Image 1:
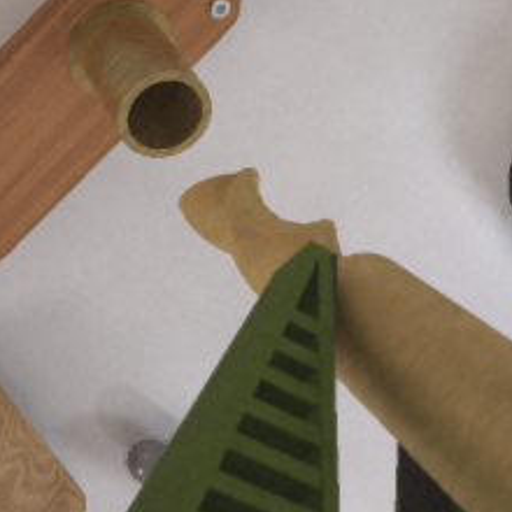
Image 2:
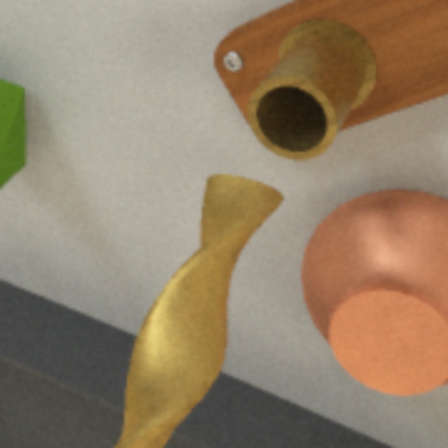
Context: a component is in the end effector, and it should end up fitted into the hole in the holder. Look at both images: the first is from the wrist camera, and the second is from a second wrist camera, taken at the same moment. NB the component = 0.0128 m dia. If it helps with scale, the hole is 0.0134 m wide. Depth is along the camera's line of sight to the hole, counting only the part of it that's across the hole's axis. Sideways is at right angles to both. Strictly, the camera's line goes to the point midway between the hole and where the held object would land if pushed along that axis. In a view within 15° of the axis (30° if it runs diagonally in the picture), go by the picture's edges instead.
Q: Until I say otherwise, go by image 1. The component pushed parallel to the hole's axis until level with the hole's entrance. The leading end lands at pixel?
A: [165, 115]
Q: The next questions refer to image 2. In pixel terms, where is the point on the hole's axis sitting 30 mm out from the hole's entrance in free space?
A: [237, 201]
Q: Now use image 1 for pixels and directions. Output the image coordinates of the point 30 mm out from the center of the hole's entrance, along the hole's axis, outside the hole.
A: [226, 207]
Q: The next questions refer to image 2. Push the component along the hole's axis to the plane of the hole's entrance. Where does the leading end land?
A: [291, 119]
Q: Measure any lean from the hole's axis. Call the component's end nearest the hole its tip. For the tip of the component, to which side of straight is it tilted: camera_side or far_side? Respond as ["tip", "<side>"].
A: ["tip", "camera_side"]
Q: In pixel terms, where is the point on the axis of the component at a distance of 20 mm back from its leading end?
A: [203, 292]
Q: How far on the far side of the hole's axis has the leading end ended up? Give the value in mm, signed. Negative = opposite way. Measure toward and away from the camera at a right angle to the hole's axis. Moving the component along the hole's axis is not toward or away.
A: 0.0
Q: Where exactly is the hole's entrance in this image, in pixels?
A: [291, 119]
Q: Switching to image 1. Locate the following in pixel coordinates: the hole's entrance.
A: [165, 115]
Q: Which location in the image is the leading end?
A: [218, 194]
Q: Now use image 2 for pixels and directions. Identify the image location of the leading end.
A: [245, 188]
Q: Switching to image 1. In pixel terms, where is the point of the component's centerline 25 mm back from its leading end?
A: [266, 234]
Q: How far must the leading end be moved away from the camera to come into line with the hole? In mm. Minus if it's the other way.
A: 0.0
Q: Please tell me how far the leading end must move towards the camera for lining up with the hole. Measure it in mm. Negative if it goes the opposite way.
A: 0.0
